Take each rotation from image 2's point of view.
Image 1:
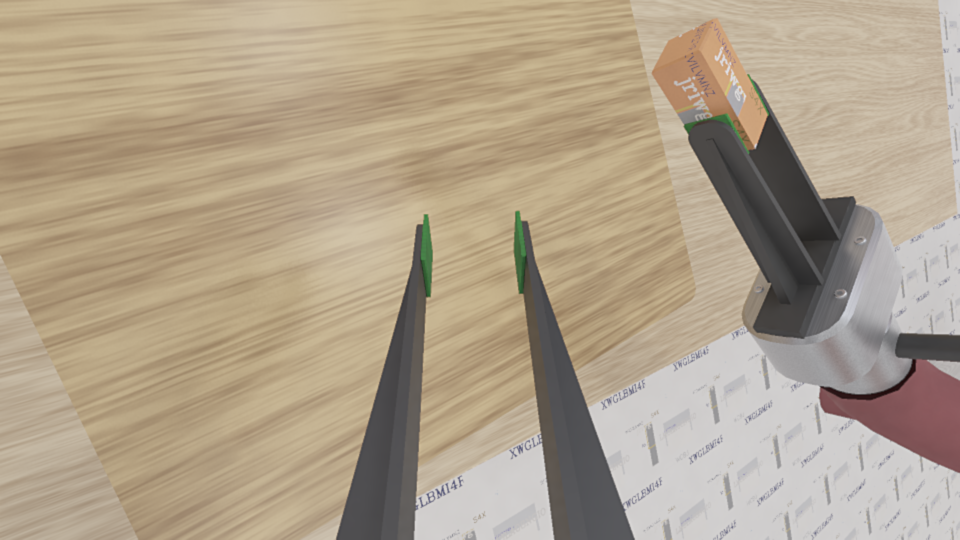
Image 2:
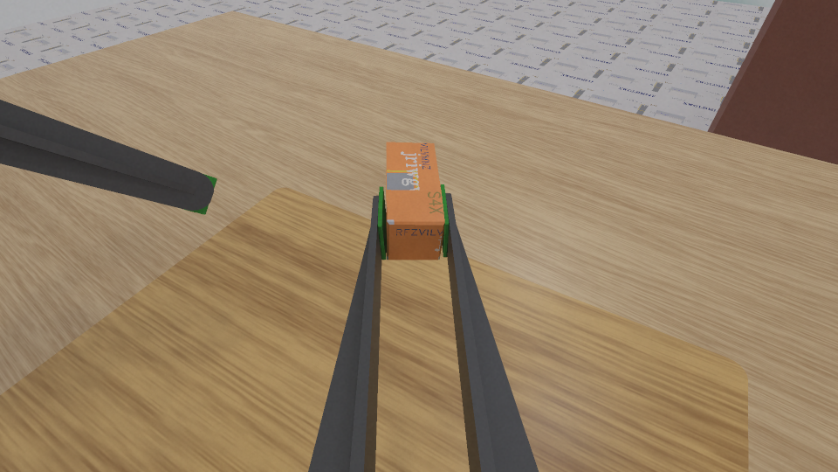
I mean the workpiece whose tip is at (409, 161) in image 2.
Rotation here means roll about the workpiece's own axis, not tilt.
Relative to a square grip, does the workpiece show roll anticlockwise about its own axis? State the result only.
no
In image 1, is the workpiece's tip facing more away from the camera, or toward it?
toward
